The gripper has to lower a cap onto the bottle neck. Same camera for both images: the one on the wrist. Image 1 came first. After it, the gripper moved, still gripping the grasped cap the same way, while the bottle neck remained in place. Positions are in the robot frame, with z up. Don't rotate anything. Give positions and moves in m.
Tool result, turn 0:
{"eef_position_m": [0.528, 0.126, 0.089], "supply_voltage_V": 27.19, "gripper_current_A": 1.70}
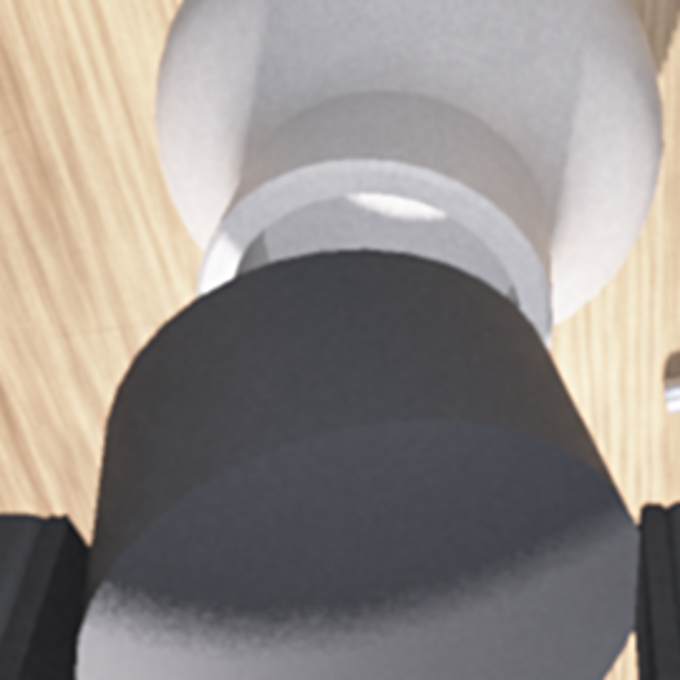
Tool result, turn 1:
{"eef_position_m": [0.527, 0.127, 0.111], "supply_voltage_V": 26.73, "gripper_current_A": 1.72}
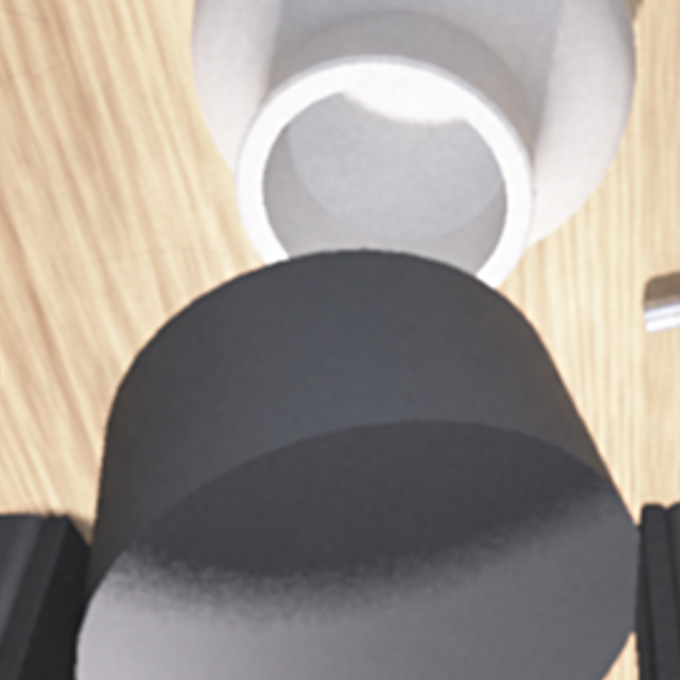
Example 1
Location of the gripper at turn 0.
[0.528, 0.126, 0.089]

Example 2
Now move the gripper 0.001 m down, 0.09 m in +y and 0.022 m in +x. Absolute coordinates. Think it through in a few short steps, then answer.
Now at [0.527, 0.127, 0.111]
Move by [0.022, 0.090, -0.001]
x: 0.527 + 0.022 = 0.549
y: 0.127 + 0.090 = 0.217
z: 0.111 - 0.001 = 0.110
Answer: [0.549, 0.217, 0.110]

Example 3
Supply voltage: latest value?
26.73 V
